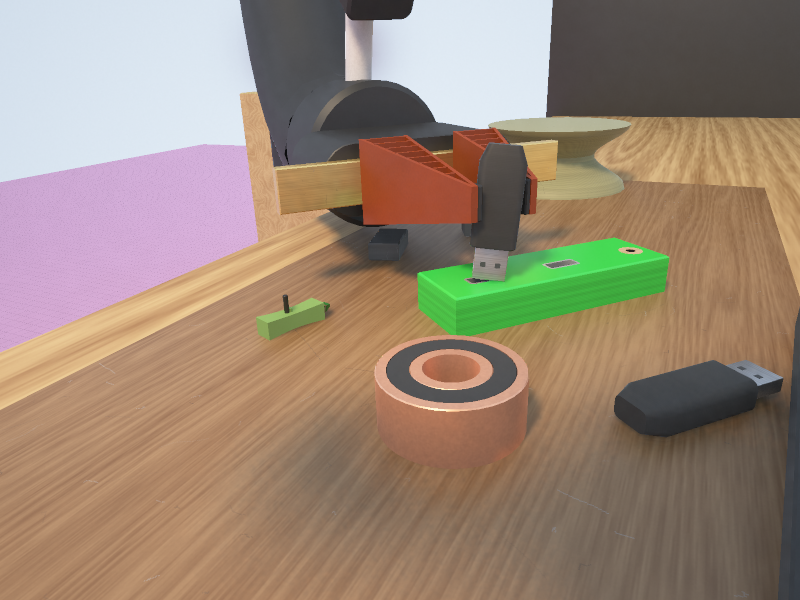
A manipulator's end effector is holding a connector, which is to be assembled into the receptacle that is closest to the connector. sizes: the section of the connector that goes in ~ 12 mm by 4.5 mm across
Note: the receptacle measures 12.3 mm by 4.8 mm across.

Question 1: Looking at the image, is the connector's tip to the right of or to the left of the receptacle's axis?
right

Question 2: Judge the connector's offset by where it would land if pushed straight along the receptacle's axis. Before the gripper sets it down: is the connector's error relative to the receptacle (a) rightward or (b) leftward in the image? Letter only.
a

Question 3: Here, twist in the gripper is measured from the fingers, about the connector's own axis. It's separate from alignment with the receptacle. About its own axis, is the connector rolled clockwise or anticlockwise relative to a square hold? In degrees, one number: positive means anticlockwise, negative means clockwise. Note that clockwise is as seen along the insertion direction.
-31

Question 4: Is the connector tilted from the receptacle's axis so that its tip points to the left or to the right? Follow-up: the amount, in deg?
6° left

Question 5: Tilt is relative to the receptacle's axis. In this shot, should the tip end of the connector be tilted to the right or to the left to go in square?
It should be tilted to the right.

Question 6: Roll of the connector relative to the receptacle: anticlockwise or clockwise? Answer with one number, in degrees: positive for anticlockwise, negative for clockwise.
-31

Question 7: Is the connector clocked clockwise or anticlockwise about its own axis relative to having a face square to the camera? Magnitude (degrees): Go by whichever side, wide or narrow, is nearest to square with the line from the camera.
3° anticlockwise

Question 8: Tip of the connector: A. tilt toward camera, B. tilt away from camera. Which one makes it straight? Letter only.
B
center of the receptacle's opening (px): (483, 278)
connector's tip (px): (488, 278)
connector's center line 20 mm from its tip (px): (495, 224)
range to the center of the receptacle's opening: 22.0 cm
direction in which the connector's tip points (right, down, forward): [-0.08, 0.94, 0.32]
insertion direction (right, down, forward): [0.03, 0.93, 0.37]
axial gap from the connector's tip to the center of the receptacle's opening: 1 mm
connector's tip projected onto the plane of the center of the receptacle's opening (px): (488, 280)
